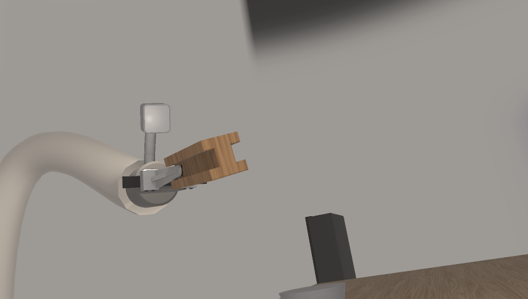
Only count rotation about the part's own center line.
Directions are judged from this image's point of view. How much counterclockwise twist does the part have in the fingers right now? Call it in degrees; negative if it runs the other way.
13

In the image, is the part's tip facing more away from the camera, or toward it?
Toward
